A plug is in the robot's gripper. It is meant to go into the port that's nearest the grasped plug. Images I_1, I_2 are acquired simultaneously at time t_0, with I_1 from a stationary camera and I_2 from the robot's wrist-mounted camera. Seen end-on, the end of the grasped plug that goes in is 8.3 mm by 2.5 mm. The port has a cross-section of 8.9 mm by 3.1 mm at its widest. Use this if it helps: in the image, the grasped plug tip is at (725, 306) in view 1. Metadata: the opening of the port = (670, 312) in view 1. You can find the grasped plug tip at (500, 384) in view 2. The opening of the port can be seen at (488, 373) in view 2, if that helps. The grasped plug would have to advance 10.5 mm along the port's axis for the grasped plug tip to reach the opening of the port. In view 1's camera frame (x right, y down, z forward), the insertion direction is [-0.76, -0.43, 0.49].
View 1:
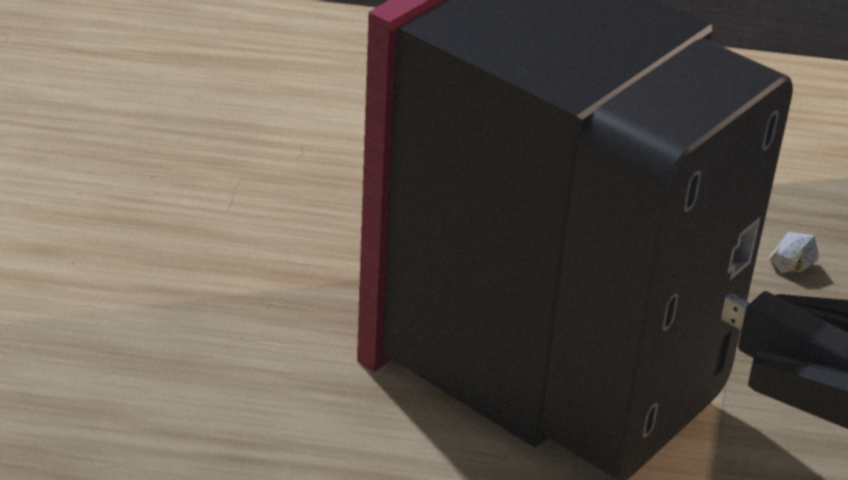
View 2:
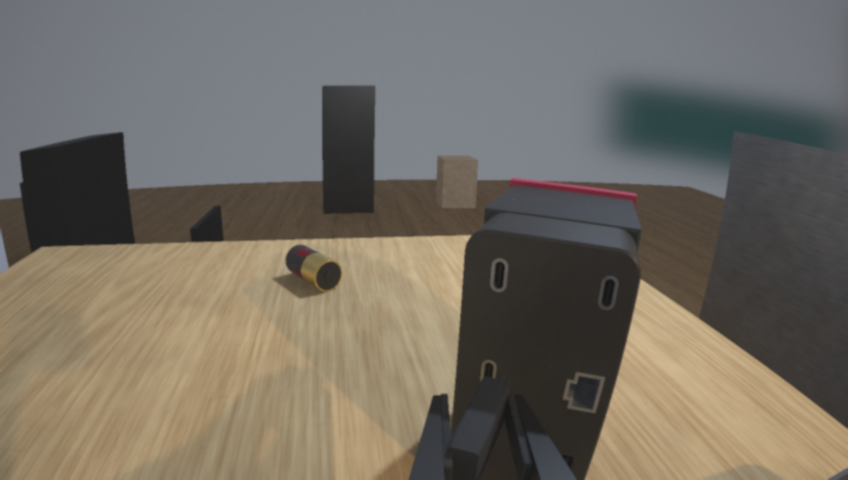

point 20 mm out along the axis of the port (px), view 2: (470, 407)
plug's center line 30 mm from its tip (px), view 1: (838, 366)
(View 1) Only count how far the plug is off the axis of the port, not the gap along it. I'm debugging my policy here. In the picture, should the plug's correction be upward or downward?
Downward
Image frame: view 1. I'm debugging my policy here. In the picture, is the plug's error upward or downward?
Upward
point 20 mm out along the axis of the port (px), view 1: (742, 351)
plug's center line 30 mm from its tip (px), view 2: (472, 446)
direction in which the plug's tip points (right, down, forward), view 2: [0.39, -0.27, 0.88]
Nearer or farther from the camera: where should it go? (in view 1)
nearer
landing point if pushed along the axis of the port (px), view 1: (687, 286)
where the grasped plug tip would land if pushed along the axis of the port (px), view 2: (508, 367)
